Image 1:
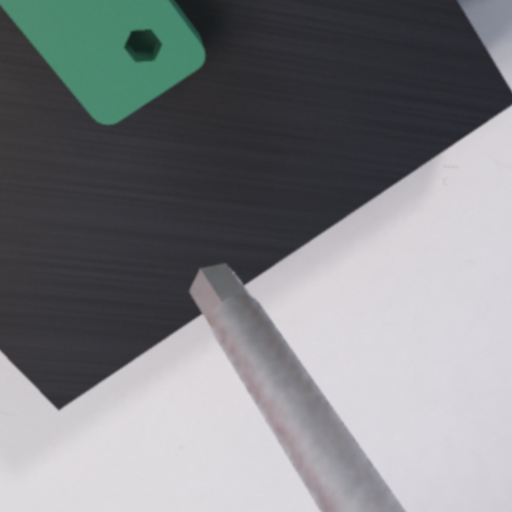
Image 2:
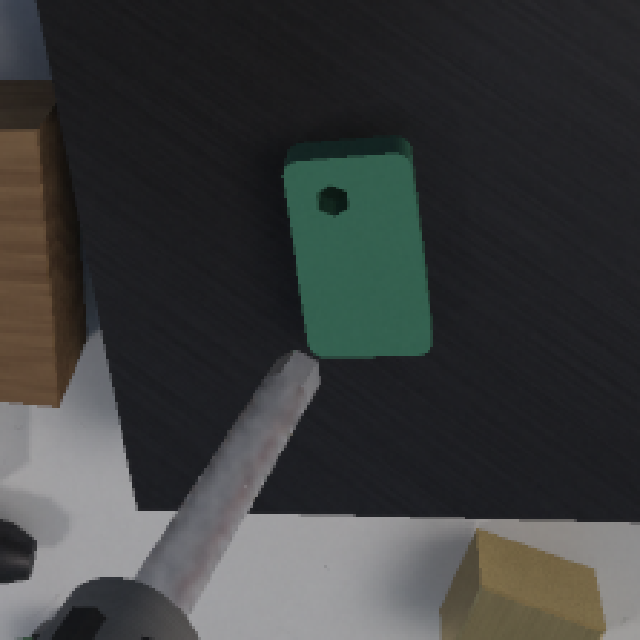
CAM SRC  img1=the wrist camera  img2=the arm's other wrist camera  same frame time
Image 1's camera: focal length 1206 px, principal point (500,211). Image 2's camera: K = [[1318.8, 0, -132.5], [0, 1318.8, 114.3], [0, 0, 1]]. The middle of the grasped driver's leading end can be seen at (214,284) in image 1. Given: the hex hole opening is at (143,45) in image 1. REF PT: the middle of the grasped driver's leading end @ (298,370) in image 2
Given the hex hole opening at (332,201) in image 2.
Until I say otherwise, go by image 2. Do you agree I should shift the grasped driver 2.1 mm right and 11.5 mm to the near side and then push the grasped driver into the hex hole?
Not yet. That move goes the wrong way. Swing the grasped driver's back end 10° right and 6° to the far side, pivoting on its tip. Move the grasped driver 2.1 mm right and 11.5 mm to the far side. Then push it straight in.
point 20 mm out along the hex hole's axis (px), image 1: (146,73)
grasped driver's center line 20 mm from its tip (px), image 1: (262,358)
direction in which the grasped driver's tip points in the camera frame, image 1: [-0.47, -0.38, 0.79]
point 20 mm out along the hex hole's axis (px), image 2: (327,242)
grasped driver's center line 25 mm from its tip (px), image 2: (254,443)
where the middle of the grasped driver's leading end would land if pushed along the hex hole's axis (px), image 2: (327,148)
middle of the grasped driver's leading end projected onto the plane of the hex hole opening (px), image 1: (178,95)
